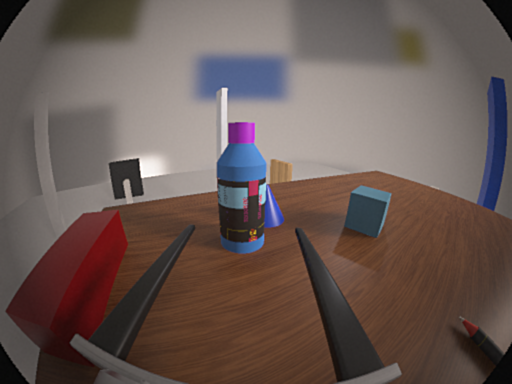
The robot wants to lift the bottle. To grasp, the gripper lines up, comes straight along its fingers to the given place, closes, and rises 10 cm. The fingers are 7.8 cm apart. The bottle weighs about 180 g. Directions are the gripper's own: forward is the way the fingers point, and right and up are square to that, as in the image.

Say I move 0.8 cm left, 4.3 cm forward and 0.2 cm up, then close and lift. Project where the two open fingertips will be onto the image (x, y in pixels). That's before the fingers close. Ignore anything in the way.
(201, 203) and (279, 205)

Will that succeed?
No
